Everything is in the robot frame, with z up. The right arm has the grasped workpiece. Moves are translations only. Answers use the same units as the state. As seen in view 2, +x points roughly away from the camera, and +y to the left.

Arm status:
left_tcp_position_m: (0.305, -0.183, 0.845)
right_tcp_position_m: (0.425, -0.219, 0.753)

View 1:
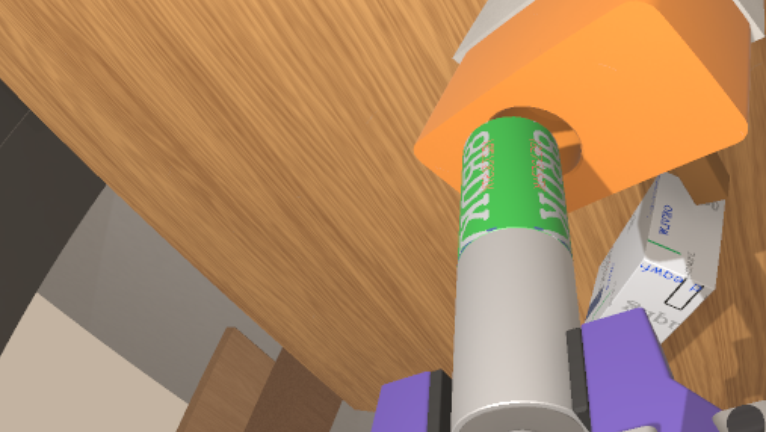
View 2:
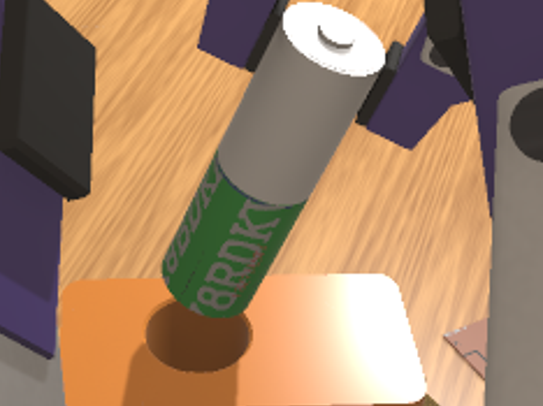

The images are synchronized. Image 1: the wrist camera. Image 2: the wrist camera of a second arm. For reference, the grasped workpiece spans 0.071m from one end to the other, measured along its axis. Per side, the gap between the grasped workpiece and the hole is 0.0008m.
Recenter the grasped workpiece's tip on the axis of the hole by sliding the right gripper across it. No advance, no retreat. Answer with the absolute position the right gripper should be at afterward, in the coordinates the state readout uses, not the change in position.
(0.420, -0.217, 0.753)
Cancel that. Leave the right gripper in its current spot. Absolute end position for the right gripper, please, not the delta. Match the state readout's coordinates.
(0.425, -0.219, 0.753)
